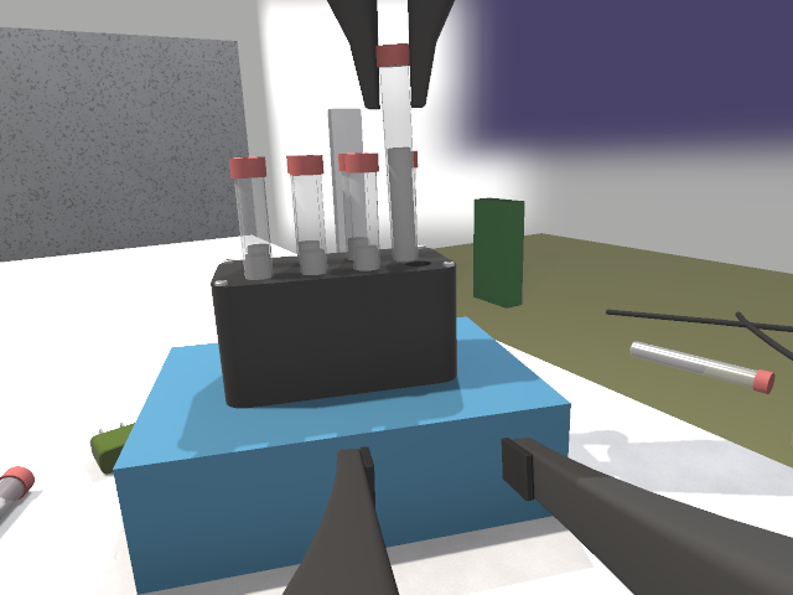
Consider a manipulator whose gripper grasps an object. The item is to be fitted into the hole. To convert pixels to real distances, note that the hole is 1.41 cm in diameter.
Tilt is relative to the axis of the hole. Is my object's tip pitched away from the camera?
Yes.
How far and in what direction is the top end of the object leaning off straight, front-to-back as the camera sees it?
5° toward the camera
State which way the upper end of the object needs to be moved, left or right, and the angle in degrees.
Right, 2 degrees
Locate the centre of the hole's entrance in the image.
(418,263)
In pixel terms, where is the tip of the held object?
(405,259)
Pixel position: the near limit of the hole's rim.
(418,266)
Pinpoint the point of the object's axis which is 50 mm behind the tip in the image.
(399,162)
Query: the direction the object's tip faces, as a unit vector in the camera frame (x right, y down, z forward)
[0.06, 0.94, 0.34]
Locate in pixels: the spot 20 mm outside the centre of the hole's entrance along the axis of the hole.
(417,225)
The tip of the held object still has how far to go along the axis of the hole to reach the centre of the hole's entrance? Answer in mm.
2.3 mm
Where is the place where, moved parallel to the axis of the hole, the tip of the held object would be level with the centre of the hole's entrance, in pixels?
(405,264)
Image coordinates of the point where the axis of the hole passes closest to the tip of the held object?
(417,259)
